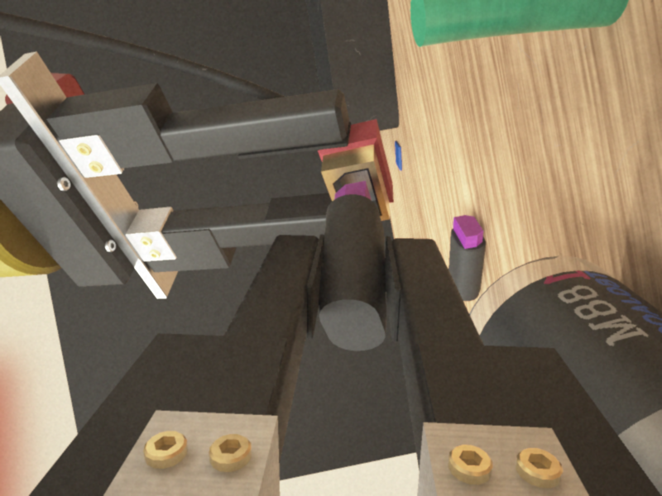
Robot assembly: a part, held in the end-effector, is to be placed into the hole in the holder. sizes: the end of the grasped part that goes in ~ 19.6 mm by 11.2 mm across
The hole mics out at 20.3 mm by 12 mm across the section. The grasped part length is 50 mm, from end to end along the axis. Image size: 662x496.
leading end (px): [356, 205]
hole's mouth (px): [356, 196]
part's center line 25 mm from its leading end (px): [354, 259]
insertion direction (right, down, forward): [0.05, -0.71, 0.70]
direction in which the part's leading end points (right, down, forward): [0.05, -0.71, 0.70]
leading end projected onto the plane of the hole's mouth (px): [356, 195]
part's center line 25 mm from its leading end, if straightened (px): [354, 259]
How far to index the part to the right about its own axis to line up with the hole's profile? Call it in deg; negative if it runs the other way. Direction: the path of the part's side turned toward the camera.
0.0
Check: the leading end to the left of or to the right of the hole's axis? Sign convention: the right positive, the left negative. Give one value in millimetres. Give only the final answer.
-0.1
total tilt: 0.0°
